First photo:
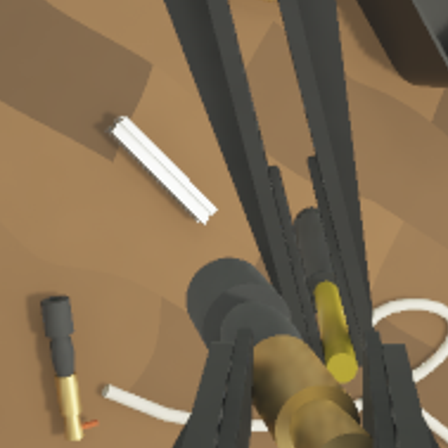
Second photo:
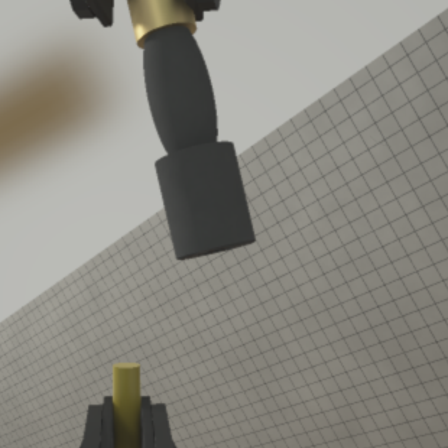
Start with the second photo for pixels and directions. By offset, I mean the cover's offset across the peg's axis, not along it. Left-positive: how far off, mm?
-17 mm
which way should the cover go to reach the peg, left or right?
left
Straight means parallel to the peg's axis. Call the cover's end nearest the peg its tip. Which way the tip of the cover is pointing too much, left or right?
It points too much to the right.
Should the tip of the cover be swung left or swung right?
It should be swung left.
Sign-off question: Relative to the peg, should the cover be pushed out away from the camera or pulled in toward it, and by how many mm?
Out away from the camera, 23 mm
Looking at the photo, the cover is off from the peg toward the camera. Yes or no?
Yes
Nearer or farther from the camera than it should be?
nearer
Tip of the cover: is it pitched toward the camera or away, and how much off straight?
Toward, 5°
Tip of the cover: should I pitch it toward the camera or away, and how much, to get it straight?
Away, 5°
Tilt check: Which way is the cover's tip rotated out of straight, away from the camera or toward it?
The tip is rotated 5° toward the camera.
